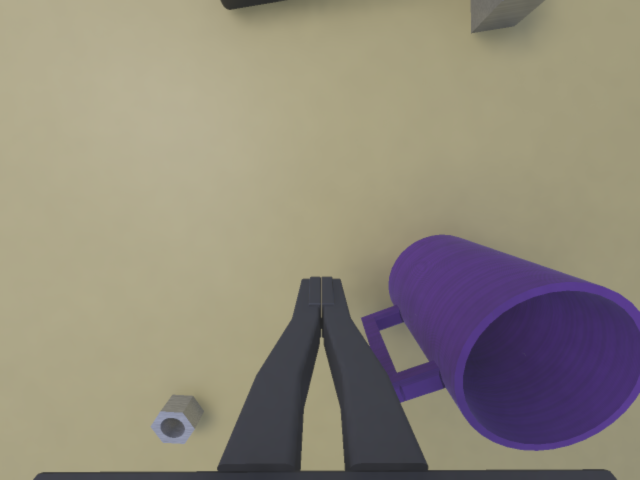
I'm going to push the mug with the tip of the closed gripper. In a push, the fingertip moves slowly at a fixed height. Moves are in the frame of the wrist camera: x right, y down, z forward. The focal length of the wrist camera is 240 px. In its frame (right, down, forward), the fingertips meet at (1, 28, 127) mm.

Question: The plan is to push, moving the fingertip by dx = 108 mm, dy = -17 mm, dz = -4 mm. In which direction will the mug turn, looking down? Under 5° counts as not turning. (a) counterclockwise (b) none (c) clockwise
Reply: c
